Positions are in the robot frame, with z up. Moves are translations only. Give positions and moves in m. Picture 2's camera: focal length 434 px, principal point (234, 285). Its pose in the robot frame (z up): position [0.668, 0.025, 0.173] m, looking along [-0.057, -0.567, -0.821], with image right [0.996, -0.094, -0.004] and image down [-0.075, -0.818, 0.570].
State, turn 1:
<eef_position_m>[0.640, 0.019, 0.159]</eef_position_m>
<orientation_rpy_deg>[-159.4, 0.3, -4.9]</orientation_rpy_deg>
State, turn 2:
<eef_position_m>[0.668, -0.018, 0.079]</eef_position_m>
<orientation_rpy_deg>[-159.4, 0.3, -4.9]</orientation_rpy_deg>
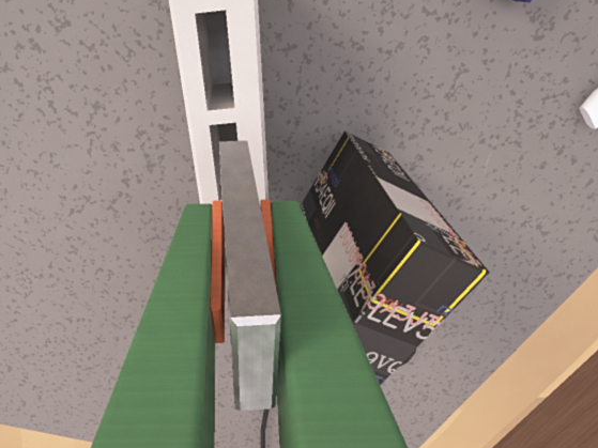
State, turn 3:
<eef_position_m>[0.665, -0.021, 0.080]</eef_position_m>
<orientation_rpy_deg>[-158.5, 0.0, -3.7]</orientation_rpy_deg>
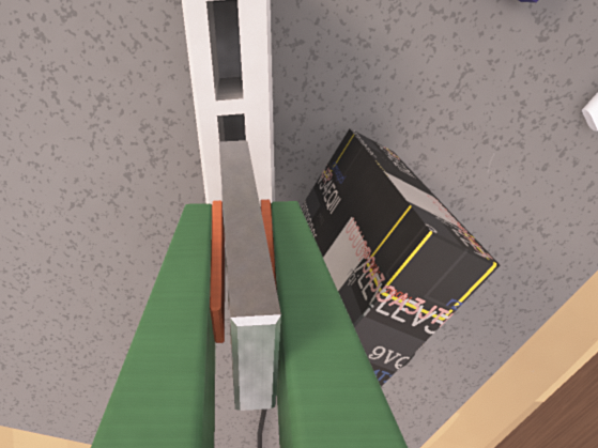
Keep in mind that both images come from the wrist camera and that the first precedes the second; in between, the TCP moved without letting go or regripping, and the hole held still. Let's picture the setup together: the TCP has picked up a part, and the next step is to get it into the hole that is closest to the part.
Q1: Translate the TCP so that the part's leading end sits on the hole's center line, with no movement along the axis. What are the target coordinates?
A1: [0.665, -0.020, 0.080]
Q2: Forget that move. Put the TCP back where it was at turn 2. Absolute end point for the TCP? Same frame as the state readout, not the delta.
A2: [0.668, -0.018, 0.079]
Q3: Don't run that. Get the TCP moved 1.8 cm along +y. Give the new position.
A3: [0.665, -0.003, 0.080]
